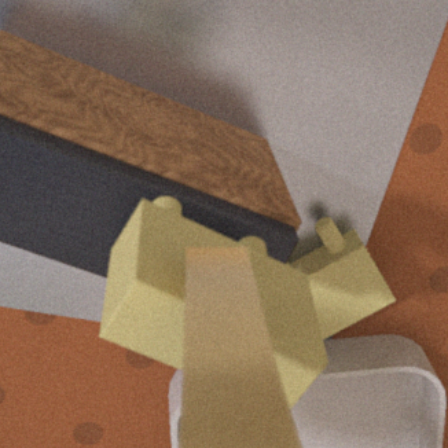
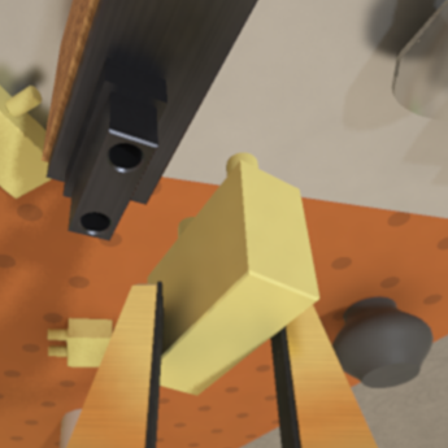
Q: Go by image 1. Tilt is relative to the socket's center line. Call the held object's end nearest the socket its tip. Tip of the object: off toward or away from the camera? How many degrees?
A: Toward, 4.3°
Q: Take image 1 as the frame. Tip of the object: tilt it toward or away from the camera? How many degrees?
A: Away, 4.3°
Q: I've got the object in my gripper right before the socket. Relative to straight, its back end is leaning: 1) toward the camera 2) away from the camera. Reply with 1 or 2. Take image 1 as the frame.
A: 2
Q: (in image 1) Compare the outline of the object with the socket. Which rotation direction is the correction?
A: Counterclockwise
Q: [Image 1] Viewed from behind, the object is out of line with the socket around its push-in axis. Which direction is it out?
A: Clockwise
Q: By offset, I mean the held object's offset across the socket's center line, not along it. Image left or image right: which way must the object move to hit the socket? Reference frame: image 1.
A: Image left
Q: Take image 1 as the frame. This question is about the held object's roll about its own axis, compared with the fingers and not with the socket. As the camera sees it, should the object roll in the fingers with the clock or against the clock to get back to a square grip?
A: against the clock
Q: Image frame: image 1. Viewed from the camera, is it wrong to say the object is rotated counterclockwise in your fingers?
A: Yes
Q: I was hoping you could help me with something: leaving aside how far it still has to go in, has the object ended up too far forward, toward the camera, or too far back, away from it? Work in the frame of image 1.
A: forward
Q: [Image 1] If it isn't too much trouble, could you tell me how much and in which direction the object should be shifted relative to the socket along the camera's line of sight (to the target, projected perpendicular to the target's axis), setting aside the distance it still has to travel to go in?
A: 25 mm away from the camera
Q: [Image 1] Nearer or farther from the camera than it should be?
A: nearer
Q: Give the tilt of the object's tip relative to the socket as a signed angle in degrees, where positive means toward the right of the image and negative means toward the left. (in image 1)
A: +3.6°
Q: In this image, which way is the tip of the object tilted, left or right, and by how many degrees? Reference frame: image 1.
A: Right, 3.6 degrees
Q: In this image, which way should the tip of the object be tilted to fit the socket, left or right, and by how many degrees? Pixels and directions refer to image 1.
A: Left, 3.6 degrees
